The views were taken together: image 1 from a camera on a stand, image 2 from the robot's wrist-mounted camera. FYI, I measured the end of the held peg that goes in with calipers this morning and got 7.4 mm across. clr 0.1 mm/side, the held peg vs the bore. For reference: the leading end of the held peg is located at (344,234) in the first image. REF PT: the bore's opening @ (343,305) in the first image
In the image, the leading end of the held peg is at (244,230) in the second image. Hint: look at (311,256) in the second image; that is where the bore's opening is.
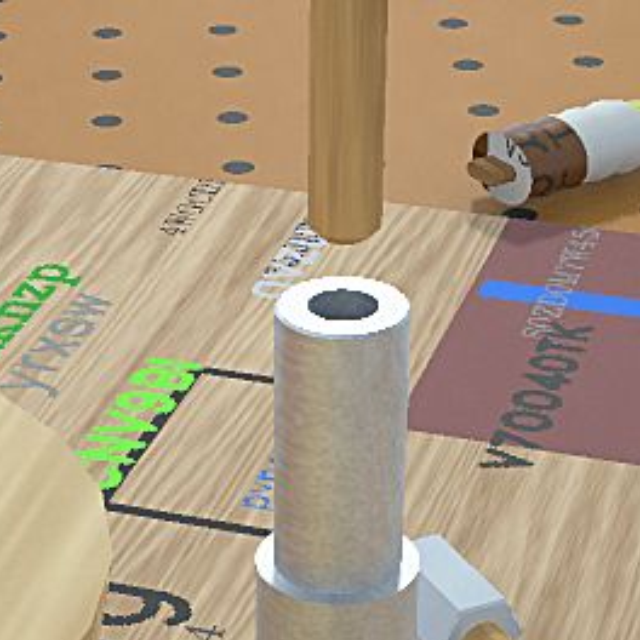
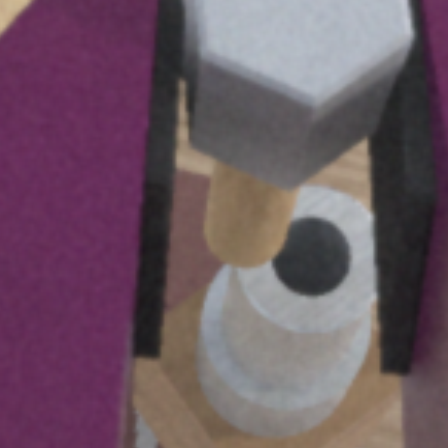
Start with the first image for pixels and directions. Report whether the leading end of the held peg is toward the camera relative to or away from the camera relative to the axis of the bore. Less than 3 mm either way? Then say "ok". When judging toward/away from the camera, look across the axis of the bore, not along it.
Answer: Toward
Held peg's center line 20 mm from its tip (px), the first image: (348,43)
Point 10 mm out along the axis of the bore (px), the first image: (345,217)
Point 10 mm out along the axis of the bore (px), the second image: (320,231)
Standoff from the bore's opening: 11.3 mm
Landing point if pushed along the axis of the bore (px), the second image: (237,259)
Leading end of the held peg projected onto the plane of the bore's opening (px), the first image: (342,335)
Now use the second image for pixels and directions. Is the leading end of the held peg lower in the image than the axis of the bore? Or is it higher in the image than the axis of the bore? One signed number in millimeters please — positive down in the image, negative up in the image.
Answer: 0.4
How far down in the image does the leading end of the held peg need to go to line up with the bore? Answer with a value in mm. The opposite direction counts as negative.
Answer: -0.4
